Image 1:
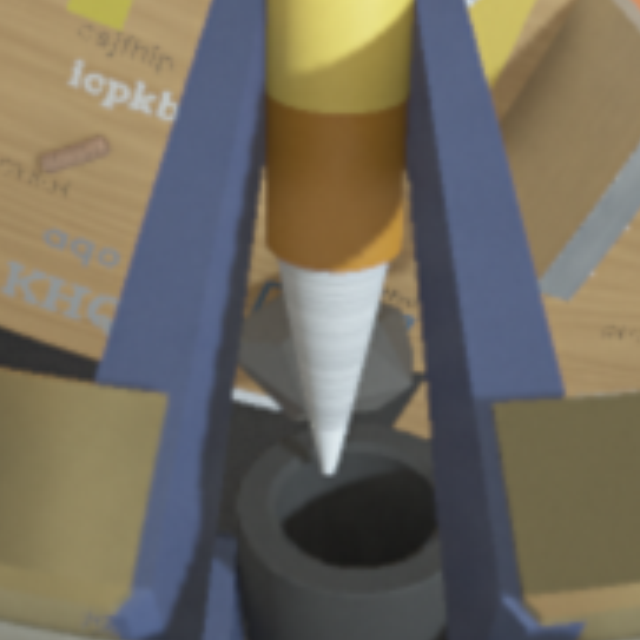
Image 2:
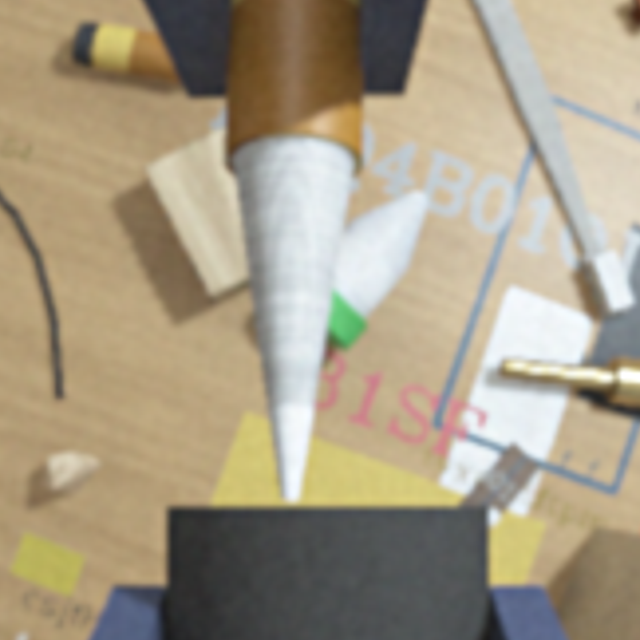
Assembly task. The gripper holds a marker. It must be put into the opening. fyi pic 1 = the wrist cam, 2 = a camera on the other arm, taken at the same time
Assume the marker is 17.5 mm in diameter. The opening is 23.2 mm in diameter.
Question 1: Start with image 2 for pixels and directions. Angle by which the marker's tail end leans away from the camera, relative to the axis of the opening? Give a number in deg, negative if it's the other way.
6.2
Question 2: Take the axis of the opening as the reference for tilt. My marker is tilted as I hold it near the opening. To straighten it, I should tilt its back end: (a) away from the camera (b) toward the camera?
b
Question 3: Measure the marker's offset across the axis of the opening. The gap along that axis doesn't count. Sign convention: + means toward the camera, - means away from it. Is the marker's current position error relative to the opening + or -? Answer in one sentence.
The error is -.
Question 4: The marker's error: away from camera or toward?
Away from the camera.
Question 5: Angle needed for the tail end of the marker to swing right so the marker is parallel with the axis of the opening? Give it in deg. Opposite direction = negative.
-0.2
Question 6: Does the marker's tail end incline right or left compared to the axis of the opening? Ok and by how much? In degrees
right, 0.2 deg
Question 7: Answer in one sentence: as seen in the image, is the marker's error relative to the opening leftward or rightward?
Its error is leftward.
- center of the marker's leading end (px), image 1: (327, 470)
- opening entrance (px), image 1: (358, 502)
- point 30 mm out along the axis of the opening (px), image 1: (365, 360)
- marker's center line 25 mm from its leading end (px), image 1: (330, 341)
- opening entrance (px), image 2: (327, 506)
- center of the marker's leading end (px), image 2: (289, 499)
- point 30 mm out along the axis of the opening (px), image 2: (327, 235)
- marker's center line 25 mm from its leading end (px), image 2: (291, 290)
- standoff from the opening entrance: 1 mm
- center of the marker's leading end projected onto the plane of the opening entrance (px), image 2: (289, 505)
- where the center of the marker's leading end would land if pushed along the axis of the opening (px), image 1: (327, 472)
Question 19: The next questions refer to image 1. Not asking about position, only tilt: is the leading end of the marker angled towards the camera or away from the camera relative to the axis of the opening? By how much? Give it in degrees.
towards, 6.2 deg
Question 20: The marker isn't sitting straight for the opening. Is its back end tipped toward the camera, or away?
Away
